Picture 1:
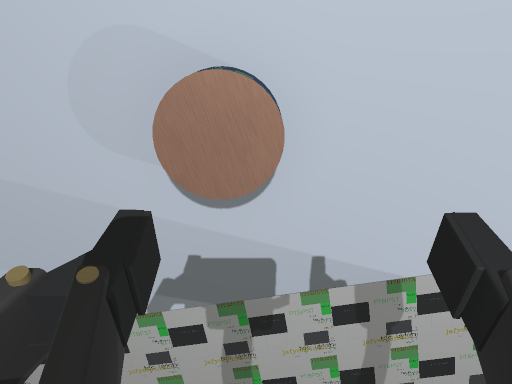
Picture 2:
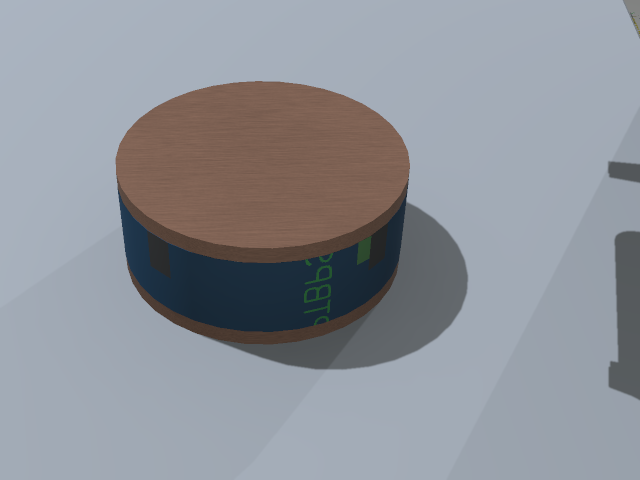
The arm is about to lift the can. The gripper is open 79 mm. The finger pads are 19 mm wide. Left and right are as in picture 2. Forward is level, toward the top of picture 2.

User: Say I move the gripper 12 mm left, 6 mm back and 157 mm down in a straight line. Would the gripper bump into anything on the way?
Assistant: Yes.
